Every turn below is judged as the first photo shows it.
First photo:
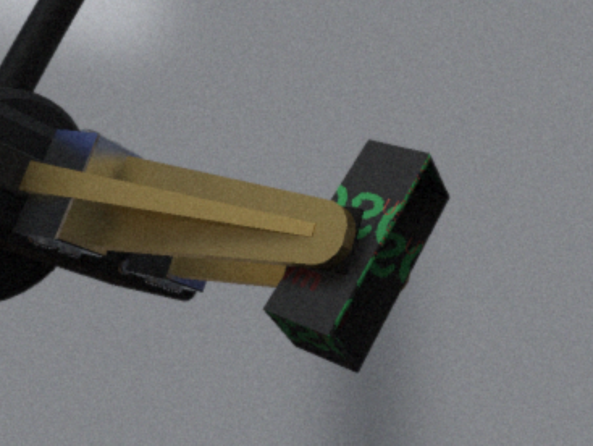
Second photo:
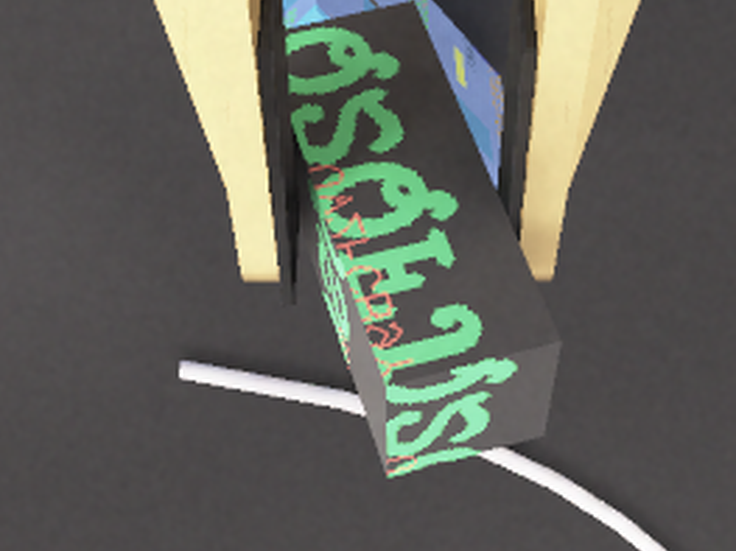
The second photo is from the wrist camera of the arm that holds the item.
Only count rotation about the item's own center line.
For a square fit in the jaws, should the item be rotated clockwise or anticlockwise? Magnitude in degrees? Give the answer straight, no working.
anticlockwise, 17 degrees
